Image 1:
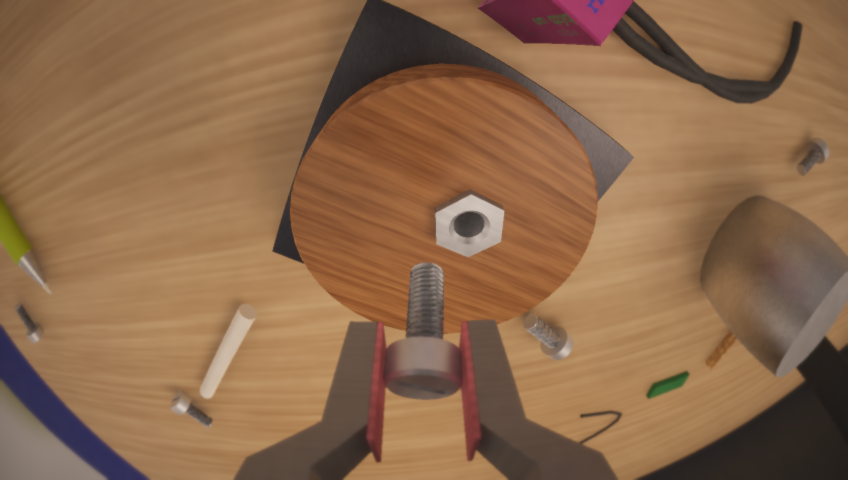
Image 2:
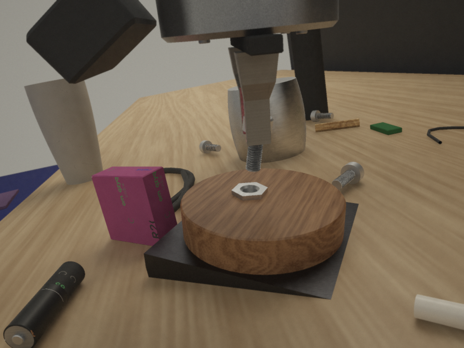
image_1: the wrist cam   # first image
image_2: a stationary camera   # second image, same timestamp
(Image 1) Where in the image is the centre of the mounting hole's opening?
x=469, y=227
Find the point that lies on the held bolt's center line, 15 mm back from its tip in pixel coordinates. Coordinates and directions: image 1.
x=424, y=327
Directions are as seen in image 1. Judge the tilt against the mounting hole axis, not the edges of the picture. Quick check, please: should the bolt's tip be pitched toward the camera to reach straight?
No
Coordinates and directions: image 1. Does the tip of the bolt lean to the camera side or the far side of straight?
It leans to the camera side, by 6°.
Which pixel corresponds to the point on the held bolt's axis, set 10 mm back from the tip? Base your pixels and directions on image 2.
x=254, y=151
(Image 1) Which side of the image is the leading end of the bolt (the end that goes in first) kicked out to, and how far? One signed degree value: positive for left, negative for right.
-3°
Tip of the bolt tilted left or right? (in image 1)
Right
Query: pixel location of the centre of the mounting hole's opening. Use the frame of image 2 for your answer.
x=249, y=188
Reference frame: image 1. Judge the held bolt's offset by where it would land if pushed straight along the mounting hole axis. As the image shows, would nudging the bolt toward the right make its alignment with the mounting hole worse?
No
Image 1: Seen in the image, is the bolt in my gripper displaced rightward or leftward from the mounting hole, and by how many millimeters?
Leftward, 11.8 mm
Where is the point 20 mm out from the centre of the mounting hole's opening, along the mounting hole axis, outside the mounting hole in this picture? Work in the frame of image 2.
x=248, y=155
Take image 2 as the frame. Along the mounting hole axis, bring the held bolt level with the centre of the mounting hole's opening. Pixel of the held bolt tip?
x=253, y=197
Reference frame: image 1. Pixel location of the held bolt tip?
x=427, y=272
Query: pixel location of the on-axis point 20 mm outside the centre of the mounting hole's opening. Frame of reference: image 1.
x=479, y=280
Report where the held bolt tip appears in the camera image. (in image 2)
x=252, y=169
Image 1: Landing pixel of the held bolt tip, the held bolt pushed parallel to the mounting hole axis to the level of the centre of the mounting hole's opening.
x=426, y=230
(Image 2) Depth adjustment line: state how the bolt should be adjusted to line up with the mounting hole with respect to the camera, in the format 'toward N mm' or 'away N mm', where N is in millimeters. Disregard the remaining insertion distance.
away 11.7 mm
